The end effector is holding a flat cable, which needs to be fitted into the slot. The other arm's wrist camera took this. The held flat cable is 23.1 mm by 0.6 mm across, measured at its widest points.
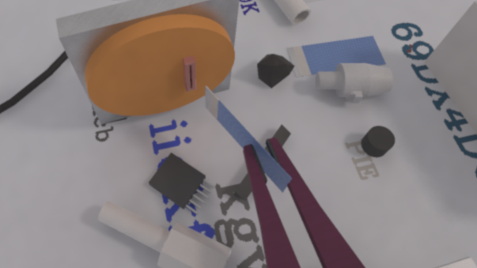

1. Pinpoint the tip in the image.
[205, 96]
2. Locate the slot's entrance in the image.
[191, 77]
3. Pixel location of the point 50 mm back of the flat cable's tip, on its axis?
[273, 170]
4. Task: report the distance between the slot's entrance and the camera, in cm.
22.3 cm
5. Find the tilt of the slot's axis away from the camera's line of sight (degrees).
60.1 deg
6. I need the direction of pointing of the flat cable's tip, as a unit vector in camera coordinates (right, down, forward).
[-0.60, -0.68, 0.43]
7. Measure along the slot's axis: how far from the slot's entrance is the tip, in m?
0.0115 m
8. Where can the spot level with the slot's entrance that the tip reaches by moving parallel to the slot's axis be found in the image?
[199, 78]
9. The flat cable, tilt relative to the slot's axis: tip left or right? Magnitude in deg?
left, 21.0 deg
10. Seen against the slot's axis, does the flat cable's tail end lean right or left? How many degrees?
right, 21.0 deg
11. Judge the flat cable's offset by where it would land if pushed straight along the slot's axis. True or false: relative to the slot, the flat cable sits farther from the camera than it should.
True
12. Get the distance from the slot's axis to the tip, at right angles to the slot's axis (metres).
0.0053 m
